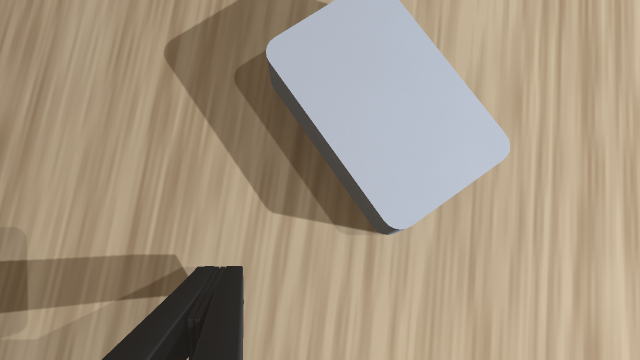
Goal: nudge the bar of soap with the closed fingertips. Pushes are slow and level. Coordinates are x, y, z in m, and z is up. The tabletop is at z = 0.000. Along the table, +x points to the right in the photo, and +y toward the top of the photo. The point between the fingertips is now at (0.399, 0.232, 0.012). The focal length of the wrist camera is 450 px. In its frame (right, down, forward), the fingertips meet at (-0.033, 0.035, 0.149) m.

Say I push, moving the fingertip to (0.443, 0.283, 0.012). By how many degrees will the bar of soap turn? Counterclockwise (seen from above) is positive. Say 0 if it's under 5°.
0

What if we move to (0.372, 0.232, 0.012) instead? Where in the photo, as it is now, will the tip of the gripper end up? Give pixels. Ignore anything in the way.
(137, 284)

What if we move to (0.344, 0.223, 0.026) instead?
(22, 316)
